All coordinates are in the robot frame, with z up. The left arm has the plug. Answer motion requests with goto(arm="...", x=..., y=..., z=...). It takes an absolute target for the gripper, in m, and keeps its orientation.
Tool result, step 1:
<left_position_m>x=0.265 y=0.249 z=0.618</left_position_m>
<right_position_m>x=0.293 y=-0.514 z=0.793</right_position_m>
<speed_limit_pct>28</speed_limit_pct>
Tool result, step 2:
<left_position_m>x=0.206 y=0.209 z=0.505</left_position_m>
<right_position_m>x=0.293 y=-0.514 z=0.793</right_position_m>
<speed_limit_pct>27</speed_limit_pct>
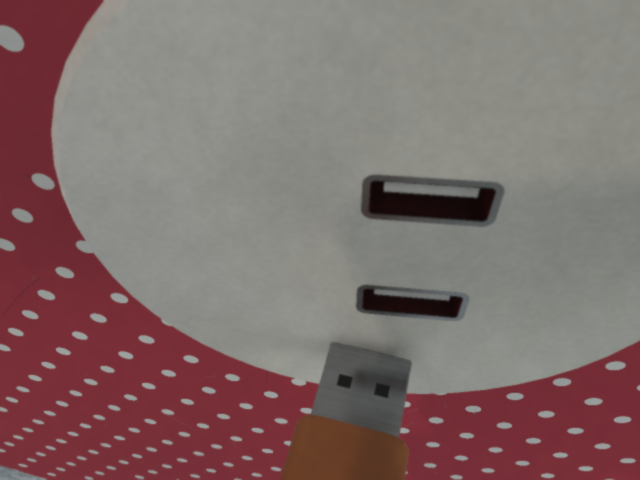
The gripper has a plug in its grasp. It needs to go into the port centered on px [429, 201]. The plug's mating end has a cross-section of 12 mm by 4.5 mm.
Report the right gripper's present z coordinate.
0.793 m

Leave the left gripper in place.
goto(arm="left", x=0.206, y=0.209, z=0.505)
